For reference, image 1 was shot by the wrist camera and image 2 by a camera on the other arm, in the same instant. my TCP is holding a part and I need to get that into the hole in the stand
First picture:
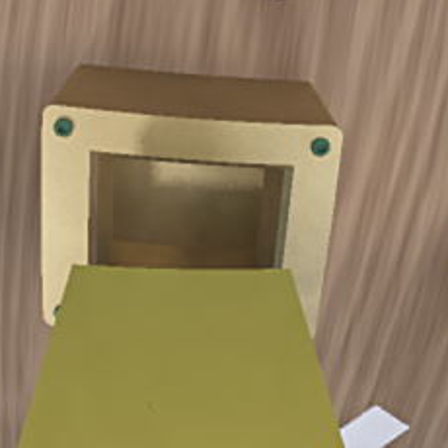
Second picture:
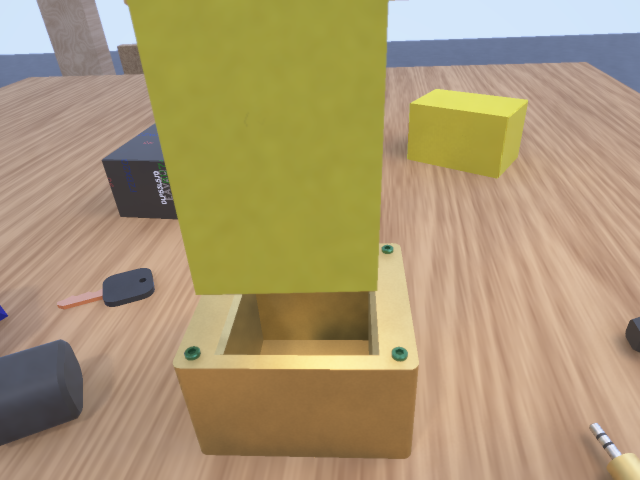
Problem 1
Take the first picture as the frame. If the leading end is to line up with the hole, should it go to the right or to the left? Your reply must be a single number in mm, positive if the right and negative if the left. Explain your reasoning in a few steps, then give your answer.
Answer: Leading end at (181, 349), hole at (186, 247)
Gap along the axis ≈ 30.8 mm
Pushed straight in, it lands at (183, 282)
Its miss has a component of 1.2 px to the left
Scale that way ≈ 3.84 px/mm
Offset = 1.2 / 3.84 = 0.3 mm
Answer: 0.3

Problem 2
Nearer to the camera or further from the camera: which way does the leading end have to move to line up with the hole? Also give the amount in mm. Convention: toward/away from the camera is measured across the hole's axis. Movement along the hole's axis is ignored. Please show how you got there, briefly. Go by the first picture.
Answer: The first picture: leading end at (181, 349), hole at (186, 247)
The second picture: leading end at (292, 245), hole at (303, 300)
Let g be the gap along the axis, d the offset away from the first picture's camera, and s the offset to the right in the first picture
s ≈ -0.3 mm
In the first picture it looks 24.6 mm out along the axis: 0.49 g + 0.87 d = 24.6
In the second picture it looks 16.6 mm out along the axis: 0.77 g - 0.64 d - 0.08 s = 16.6
Solving: g = 30.7 mm, d = 11.0 mm
Answer: nearer, 11.0 mm

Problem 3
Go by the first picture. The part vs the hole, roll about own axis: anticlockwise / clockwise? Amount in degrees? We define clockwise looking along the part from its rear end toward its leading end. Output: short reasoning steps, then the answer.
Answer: Across its leading end, its midline runs from (82, 345) to (280, 348)
Matched to the hole, that would run from (81, 341) to (280, 352)
So it's rolled about 3° anticlockwise
Answer: anticlockwise, 3 deg

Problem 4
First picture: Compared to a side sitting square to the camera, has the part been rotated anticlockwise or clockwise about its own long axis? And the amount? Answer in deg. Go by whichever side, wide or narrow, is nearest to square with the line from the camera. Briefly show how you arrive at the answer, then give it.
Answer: Across its leading end, its midline runs from (82, 345) to (280, 348)
Square to the camera, that would run from (82, 345) to (280, 348)
So it's rolled about 0°
Answer: 0 deg
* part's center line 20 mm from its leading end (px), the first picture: (181, 405)
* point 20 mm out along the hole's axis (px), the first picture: (184, 287)
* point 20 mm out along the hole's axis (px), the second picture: (298, 254)
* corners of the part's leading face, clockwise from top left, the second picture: (230, 210), (362, 207), (373, 291), (200, 295)
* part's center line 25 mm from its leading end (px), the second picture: (285, 167)
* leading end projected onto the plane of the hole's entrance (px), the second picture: (300, 322)

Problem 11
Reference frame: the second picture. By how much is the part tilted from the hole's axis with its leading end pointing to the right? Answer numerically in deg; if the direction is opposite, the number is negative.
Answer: -1

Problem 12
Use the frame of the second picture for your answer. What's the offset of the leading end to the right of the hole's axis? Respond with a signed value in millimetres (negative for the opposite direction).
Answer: -1.8

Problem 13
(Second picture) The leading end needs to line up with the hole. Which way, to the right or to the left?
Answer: right

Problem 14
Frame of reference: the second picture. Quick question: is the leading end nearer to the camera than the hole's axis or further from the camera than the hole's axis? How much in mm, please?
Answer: nearer, 10.9 mm

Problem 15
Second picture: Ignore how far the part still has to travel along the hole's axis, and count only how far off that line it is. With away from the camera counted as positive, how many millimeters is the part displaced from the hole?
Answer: -10.9 mm
